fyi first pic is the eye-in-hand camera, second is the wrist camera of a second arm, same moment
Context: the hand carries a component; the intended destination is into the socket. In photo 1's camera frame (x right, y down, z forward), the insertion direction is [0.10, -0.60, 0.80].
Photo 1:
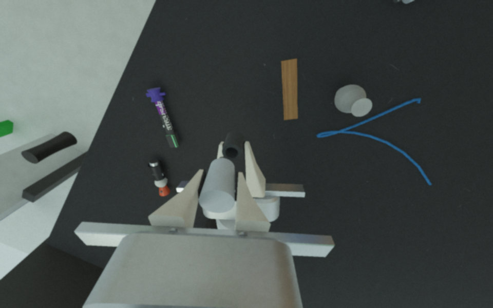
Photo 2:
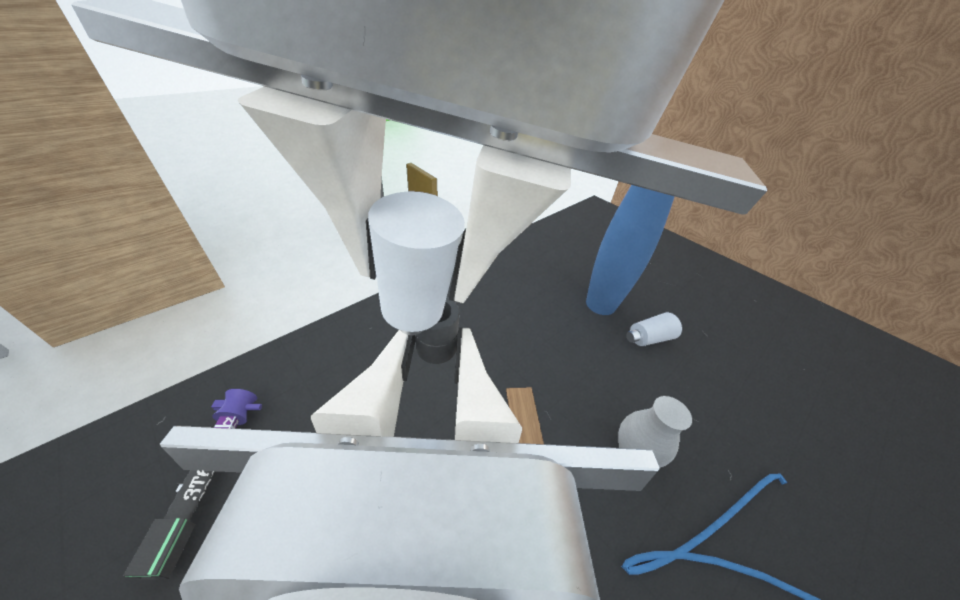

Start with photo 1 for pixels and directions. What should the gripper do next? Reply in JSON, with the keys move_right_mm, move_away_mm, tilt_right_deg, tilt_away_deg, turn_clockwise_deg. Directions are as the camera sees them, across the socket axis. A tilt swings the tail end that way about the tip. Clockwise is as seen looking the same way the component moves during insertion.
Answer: {"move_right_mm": 4.8, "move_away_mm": -10.2, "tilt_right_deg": -5, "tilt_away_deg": 1, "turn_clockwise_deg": 0}
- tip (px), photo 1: (223, 160)
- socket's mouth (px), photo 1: (231, 152)
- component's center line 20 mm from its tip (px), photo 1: (221, 176)
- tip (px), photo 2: (411, 324)
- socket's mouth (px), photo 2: (436, 310)
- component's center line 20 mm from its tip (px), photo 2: (413, 285)
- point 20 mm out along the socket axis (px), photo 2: (436, 270)
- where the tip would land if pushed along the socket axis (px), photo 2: (411, 325)
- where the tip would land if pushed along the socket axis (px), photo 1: (223, 160)
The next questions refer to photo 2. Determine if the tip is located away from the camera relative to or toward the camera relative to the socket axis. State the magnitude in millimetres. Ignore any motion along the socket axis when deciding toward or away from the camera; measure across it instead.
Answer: 6.5 mm toward
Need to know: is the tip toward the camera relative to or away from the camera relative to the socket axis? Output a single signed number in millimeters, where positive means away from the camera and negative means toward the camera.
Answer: -6.5
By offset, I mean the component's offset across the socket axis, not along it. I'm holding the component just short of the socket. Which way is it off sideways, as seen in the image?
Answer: Left.
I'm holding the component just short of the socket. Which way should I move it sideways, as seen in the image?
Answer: Right.
